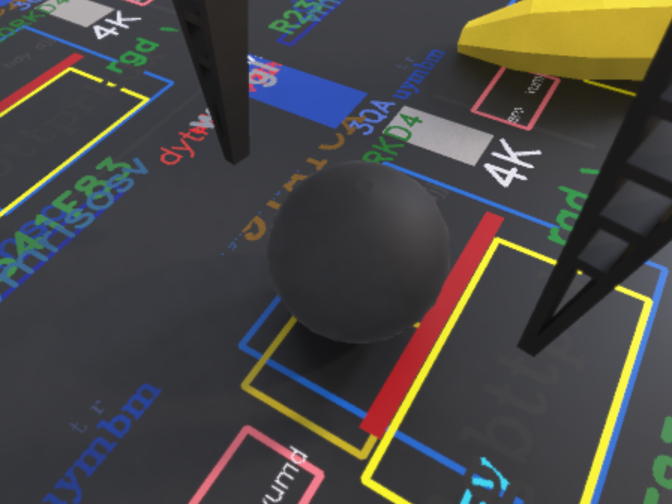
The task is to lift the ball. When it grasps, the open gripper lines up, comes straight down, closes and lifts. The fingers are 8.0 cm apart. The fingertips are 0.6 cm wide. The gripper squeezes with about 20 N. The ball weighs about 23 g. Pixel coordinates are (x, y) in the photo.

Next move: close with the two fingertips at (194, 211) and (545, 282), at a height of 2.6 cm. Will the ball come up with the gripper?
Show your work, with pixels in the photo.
Way in: clear.
The fingers overlap it by 1.6 cm from their tips.
Width at the pads: 4.0 cm
Once gripped, the pads press on it about 10° from head-on.
Weight: about 23 g
Center of mass: (356, 251), 0.2 cm horizontally from the middle of where it's gripped
The pads can hold that.
Answer: Yes.
